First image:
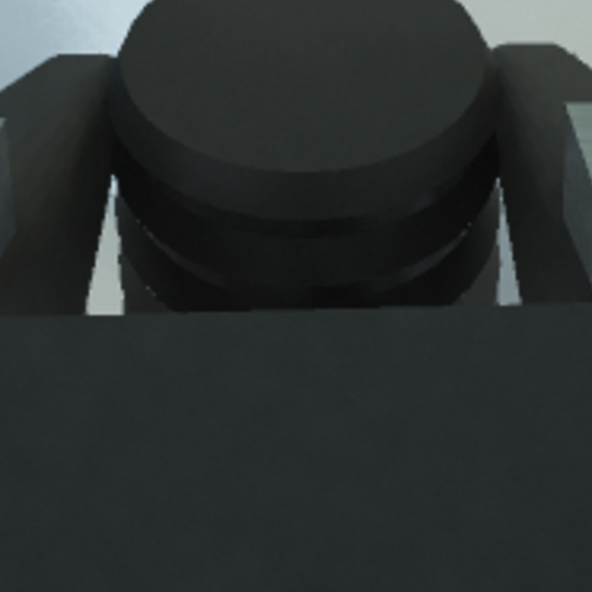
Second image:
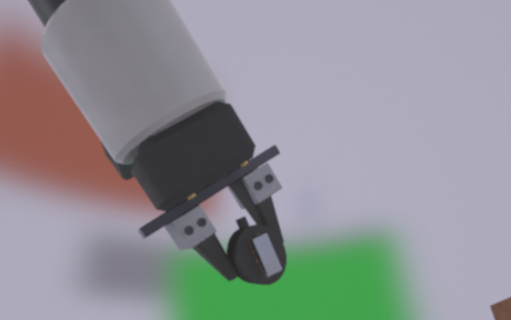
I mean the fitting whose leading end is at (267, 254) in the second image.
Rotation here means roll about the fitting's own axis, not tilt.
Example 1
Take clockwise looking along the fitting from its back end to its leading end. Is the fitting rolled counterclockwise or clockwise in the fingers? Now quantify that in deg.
Counterclockwise, 9°

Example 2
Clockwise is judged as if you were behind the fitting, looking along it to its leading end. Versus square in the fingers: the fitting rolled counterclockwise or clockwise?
Counterclockwise
